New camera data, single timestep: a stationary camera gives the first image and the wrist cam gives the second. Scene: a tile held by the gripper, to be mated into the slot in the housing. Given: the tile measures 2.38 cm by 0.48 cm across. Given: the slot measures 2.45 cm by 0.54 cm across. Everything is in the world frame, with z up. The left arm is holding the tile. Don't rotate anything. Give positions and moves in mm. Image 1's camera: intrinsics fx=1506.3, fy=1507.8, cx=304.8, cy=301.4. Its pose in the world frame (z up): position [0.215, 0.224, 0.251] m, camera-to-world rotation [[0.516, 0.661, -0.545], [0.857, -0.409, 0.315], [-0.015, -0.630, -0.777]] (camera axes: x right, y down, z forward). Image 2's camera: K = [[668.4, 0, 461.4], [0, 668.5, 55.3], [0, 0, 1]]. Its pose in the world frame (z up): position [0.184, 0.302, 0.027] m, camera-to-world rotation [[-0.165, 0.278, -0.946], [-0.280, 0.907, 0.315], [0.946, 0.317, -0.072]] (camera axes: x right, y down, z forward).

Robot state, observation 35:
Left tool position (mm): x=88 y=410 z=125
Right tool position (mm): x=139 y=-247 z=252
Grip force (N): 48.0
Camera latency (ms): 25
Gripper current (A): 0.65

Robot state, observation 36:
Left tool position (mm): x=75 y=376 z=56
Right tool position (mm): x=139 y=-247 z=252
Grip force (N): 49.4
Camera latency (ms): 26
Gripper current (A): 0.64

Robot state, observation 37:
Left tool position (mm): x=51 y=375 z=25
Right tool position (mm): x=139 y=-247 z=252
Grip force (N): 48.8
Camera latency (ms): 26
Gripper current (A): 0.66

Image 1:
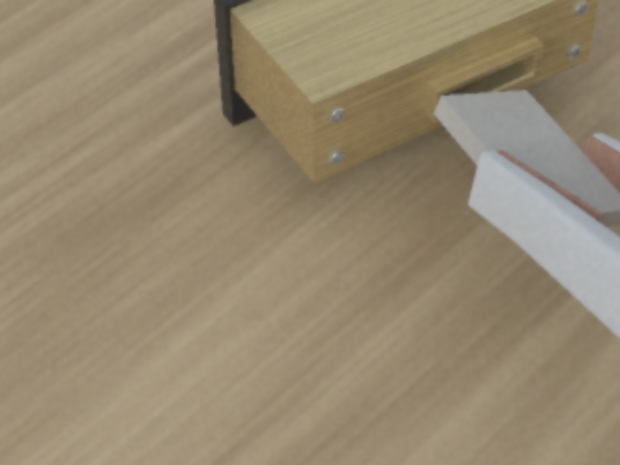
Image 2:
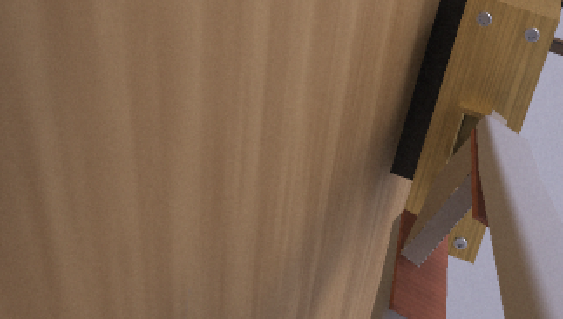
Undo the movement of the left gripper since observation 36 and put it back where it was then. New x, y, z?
x=75 y=376 z=56

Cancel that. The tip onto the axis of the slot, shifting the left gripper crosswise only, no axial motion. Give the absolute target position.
x=51 y=381 z=23

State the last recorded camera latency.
26 ms
